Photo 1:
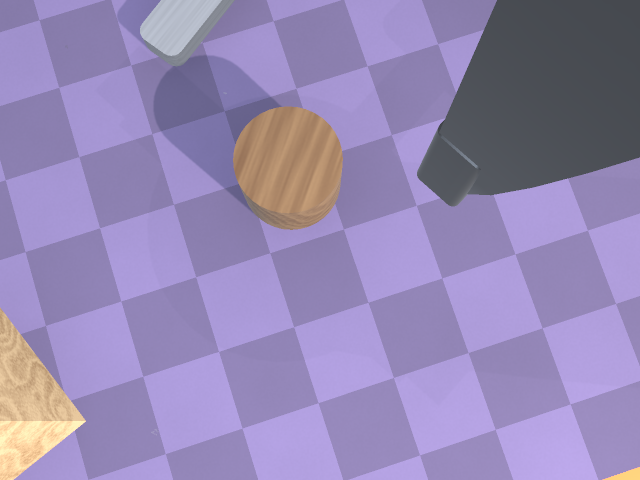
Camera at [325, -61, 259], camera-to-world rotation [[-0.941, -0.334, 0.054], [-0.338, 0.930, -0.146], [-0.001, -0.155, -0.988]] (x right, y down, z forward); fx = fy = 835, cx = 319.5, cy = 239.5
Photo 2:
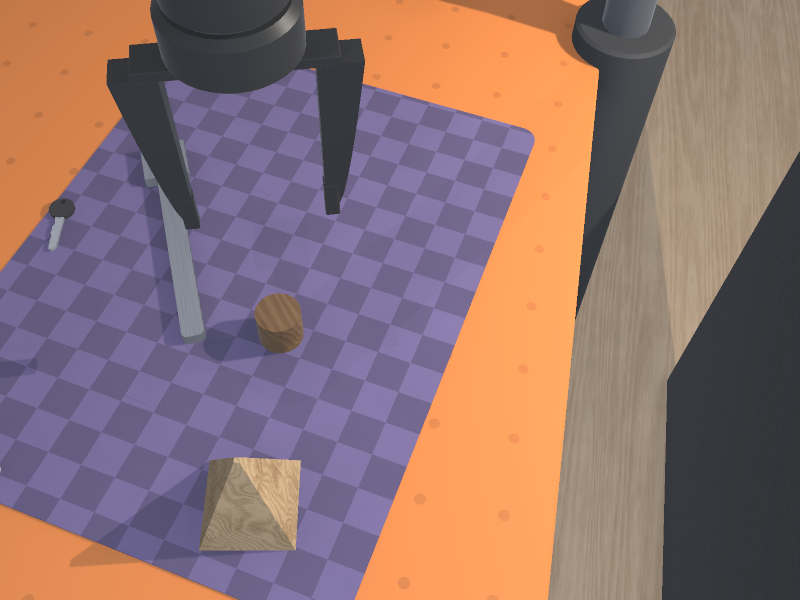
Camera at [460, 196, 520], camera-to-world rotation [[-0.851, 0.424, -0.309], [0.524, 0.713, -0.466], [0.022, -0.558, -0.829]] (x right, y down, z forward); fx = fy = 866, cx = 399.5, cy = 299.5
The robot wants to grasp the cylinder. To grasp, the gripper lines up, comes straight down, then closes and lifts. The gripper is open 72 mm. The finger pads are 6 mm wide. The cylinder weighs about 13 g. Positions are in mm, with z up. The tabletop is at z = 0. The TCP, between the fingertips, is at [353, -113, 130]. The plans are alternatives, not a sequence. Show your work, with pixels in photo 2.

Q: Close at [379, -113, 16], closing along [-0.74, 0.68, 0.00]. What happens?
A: Open fingertips: [195, 328] and [298, 347]
Their height above the table: 16 mm
Way in: clear.
The fingers overlap it by 12 mm from their tips.
They only catch its edge, so the first finger pushes it aside.
Answer: A finger catches its edge, and pushes it aside.

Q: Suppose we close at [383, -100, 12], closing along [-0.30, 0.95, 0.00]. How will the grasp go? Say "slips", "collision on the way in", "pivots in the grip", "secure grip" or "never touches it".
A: Open fingertips: [213, 328] and [287, 389]
Their height above the table: 12 mm
Way in: clear.
Between the pads: nothing. They close 14 mm to the side of it.
Answer: never touches it
